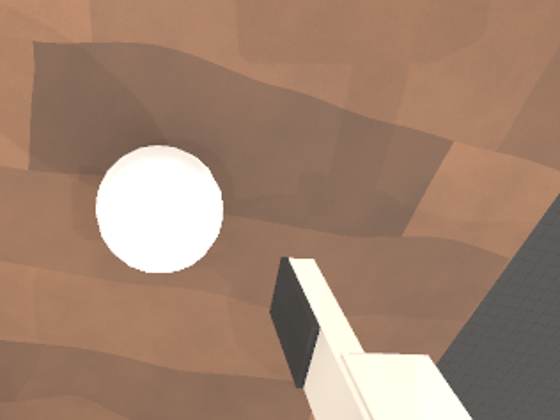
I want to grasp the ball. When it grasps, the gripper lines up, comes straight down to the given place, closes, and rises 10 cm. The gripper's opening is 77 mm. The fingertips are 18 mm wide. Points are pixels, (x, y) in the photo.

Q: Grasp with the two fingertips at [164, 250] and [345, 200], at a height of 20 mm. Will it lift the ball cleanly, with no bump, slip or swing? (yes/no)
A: no
